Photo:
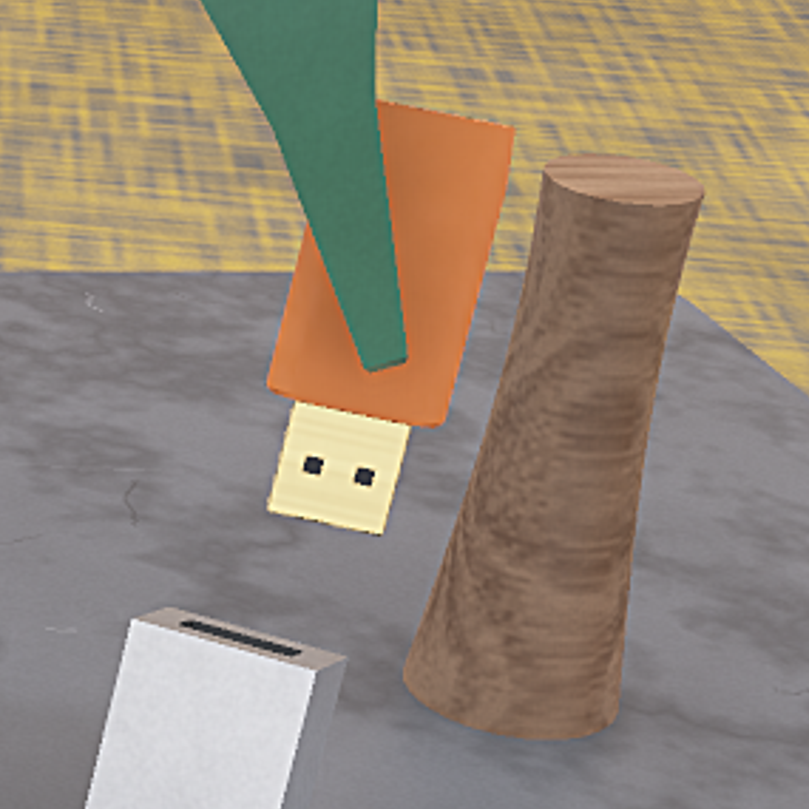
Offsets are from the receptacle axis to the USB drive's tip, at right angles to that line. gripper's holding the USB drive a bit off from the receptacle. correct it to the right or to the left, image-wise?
to the left
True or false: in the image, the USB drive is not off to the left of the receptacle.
True
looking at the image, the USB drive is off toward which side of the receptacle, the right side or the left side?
the right side
